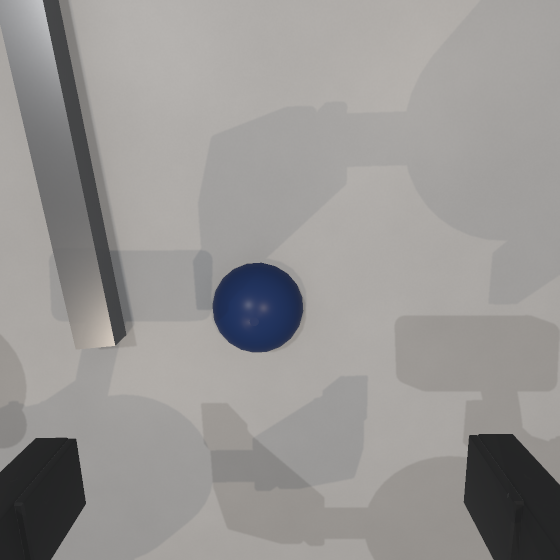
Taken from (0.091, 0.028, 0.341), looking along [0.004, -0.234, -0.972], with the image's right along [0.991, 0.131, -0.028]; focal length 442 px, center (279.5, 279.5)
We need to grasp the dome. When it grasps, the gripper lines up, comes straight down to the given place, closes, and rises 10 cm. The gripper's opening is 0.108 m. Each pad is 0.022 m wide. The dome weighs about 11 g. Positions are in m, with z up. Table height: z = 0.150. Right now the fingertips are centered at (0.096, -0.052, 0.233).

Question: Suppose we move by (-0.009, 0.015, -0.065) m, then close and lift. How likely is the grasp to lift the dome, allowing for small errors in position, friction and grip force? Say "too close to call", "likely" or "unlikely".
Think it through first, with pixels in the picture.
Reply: Open fingertips: (133, 336) and (391, 332)
Their height above the table: 0.017 m
Way in: clear.
The fingers overlap it by 0.003 m from their tips.
They meet a corner or a slope.
That's too steep for friction to hold.
Answer: unlikely
